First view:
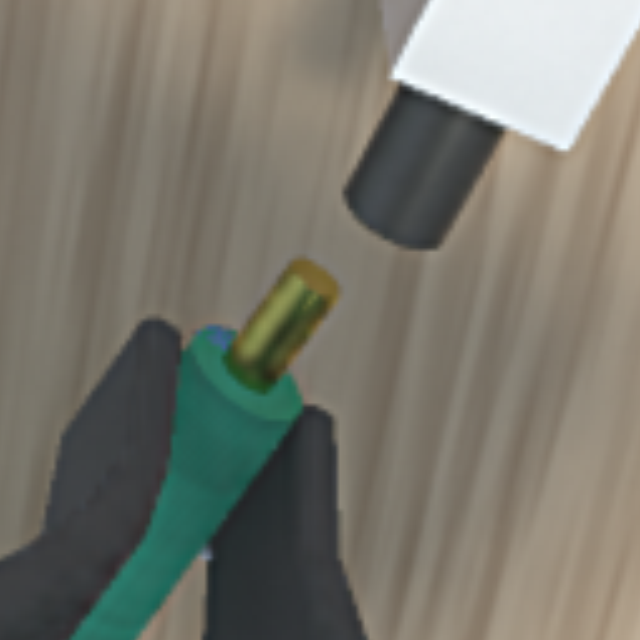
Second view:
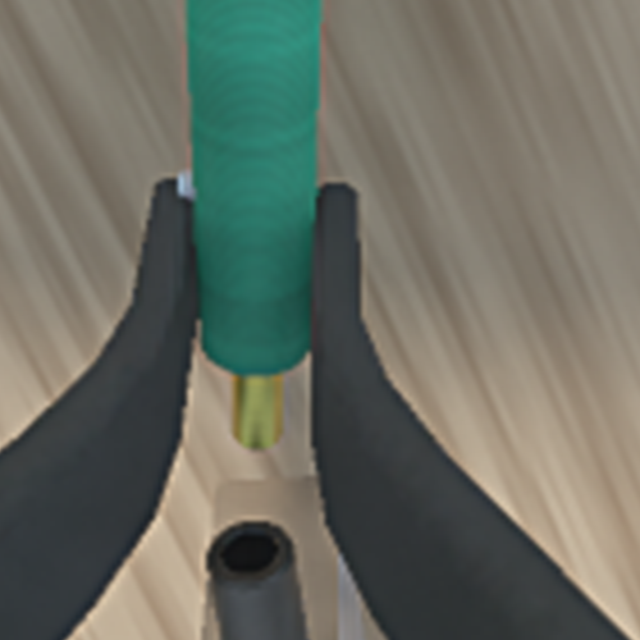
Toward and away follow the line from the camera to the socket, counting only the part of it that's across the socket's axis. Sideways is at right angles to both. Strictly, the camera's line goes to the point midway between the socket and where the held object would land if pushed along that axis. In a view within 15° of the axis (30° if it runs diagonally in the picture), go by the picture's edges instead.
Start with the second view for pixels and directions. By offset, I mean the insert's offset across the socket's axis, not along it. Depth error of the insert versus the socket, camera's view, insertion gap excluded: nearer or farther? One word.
farther

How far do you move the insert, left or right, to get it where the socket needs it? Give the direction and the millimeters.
2 mm left

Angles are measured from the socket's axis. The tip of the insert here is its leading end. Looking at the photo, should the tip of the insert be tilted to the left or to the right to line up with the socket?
To the right.
